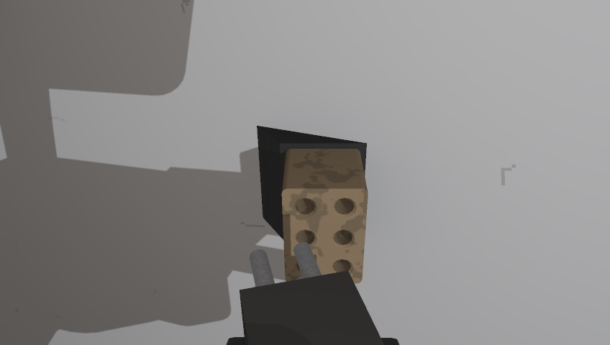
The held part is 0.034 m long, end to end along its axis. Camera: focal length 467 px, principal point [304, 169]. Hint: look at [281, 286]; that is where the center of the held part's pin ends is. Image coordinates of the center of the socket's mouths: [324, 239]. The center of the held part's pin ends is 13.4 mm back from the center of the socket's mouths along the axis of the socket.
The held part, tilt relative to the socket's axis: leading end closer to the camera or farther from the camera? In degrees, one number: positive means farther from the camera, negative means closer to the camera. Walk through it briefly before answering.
Leading end at [281, 286]
10 mm back along its center line: [293, 326]
If it were straight, that would be at [278, 328]
The difference has a component of 0.7 px closer to the camera
At about 4.13 px/mm, that's 0.7 / 4.13 = 0.2 mm
Its rear end leans asin(0.2 / 10) = 1° that way, so its leading end points farther from the camera
=> 1
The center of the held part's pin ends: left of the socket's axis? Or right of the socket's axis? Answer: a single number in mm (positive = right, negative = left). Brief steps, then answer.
Leading end at [281, 286], socket at [324, 239]
Gap along the axis ≈ 13.4 mm
Pushed straight in, it lands at [285, 241]
Its miss has a component of 38.8 px left
Scale that way ≈ 4.71 px/mm
Offset = 38.8 / 4.71 = 8.2 mm
=> -8.2
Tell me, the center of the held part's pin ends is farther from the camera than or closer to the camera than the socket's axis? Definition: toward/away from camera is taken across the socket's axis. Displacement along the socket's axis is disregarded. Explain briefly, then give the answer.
Leading end at [281, 286], socket at [324, 239]
Gap along the axis ≈ 13.4 mm
Pushed straight in, it lands at [285, 241]
Its miss has a component of 3.3 px farther from the camera
Scale that way ≈ 3.73 px/mm
Offset = 3.3 / 3.73 = 0.9 mm
=> farther
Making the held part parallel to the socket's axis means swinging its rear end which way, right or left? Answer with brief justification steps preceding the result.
Leading end at [281, 286]
10 mm back along its center line: [293, 326]
If it were straight, that would be at [278, 328]
The difference has a component of 14.9 px right
At about 5.9 px/mm, that's 14.9 / 5.9 = 2.5 mm
Its rear end leans asin(2.5 / 10) = 14° that way, so its leading end points left
=> left
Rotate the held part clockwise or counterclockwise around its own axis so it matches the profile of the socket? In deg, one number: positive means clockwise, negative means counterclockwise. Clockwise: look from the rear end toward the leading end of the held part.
0
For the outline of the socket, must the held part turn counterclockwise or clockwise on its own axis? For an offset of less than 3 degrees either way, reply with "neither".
neither
